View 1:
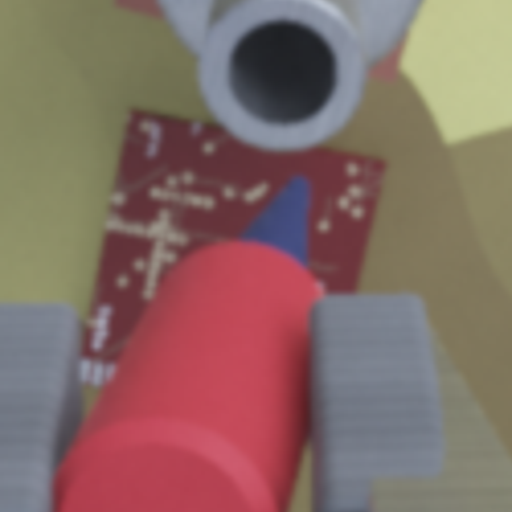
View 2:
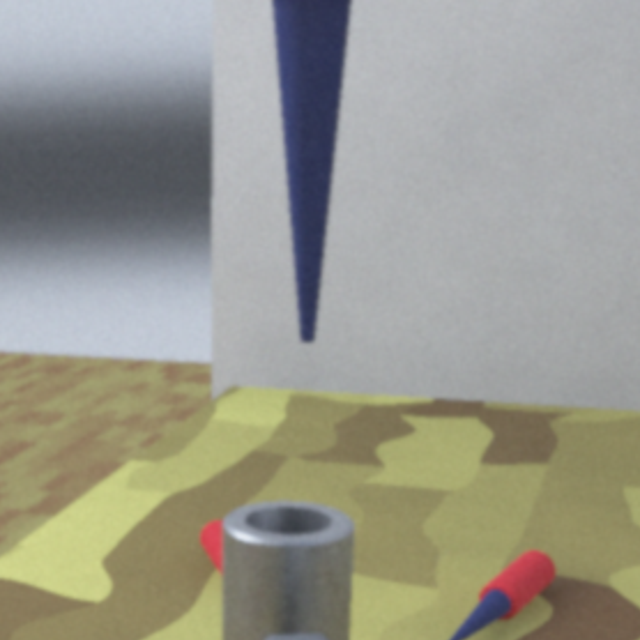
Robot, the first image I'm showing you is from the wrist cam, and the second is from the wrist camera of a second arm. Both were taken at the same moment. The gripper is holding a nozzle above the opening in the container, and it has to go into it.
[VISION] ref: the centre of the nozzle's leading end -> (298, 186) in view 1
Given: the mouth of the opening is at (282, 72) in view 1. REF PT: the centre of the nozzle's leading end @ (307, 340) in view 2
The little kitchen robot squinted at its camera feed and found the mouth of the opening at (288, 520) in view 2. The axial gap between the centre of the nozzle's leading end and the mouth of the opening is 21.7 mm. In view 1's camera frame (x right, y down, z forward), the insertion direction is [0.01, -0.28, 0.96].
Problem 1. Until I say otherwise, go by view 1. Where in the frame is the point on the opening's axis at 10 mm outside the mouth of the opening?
(280, 104)

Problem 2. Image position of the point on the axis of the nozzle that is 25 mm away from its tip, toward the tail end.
(266, 267)

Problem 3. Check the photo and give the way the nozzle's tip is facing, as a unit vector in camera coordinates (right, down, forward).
[0.09, -0.19, 0.98]

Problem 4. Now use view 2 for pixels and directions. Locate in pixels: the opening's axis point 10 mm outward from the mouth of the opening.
(290, 442)

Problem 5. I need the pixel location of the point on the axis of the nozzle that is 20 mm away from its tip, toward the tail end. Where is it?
(309, 171)

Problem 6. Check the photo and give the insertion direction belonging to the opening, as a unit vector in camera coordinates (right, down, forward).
[0.03, 0.95, 0.32]

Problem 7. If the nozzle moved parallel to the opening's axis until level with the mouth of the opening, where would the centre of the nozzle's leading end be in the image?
(302, 510)

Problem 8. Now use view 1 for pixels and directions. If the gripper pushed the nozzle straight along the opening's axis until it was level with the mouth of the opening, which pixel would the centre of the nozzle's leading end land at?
(301, 110)

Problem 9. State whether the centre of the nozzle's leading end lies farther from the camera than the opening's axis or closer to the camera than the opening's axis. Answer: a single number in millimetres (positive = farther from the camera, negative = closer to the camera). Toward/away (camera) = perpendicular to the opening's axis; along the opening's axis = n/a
4

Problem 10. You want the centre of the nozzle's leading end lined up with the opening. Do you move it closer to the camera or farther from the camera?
Closer

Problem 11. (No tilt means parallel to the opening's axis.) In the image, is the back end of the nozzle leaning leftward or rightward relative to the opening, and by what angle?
Leftward, 5.2°

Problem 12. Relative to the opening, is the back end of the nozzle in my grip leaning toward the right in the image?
No

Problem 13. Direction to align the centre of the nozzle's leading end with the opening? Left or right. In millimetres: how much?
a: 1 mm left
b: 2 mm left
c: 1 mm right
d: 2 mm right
b

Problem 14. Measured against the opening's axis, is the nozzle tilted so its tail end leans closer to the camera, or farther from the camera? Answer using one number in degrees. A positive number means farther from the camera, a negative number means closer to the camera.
-5.0

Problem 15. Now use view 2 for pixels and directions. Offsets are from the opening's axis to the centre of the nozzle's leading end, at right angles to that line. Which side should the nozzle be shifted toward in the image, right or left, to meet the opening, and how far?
Left, 2 mm

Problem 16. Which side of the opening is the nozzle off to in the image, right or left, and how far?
Right, 2 mm
